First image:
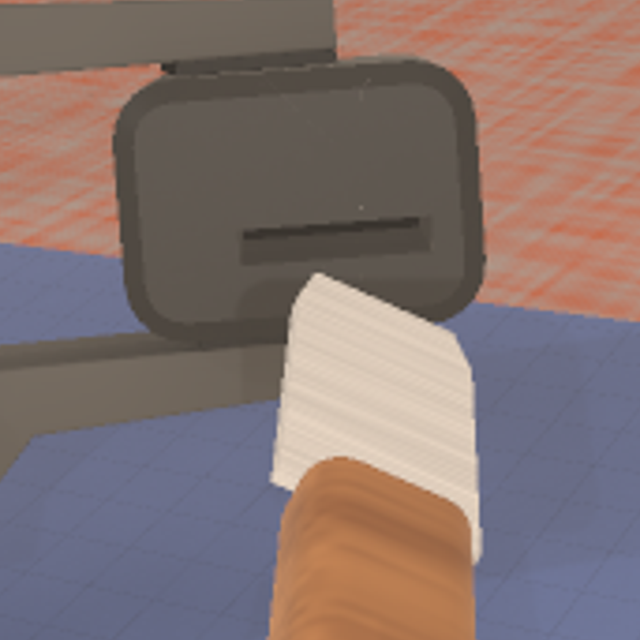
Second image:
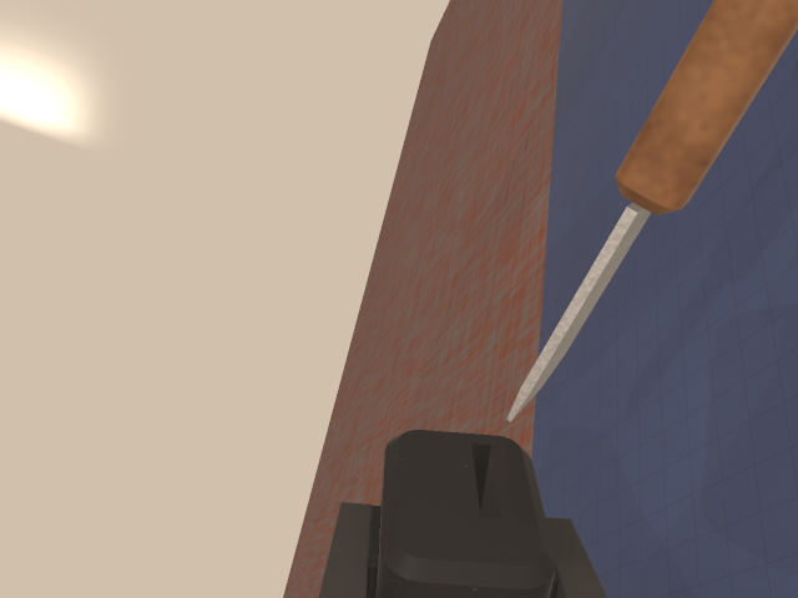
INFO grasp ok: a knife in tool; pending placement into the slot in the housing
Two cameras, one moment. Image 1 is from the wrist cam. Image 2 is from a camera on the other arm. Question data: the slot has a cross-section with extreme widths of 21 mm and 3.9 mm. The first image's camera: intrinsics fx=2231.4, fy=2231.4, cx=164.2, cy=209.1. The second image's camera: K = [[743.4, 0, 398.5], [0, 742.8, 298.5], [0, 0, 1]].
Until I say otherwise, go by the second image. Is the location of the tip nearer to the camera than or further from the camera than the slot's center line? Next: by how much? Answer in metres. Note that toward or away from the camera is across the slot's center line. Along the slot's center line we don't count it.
0.0051 m further

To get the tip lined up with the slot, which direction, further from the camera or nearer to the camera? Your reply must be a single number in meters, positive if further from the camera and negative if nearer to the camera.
-0.0051

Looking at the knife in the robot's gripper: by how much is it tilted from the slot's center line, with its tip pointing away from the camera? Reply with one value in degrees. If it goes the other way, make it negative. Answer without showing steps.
1

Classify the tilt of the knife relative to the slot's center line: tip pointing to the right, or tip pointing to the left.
left

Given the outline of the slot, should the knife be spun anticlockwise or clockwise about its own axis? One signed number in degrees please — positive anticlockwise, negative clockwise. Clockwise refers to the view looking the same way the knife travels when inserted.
30

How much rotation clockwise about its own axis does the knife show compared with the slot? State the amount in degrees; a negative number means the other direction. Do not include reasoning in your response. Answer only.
30
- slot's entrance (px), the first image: (335, 241)
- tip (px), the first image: (383, 305)
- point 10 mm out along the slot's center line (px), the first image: (338, 251)
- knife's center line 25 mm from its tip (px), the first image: (379, 420)
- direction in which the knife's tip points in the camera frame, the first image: [0.10, -0.38, 0.92]
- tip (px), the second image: (524, 403)
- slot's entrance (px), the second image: (486, 478)
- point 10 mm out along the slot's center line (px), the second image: (493, 433)
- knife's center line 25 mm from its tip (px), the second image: (591, 291)
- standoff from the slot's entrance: 0.0143 m
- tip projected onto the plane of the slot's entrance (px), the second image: (512, 466)
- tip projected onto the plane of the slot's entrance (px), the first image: (376, 287)

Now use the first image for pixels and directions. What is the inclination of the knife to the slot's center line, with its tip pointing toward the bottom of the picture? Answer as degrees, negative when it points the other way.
-17

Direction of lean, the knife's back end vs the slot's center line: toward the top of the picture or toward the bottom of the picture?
down
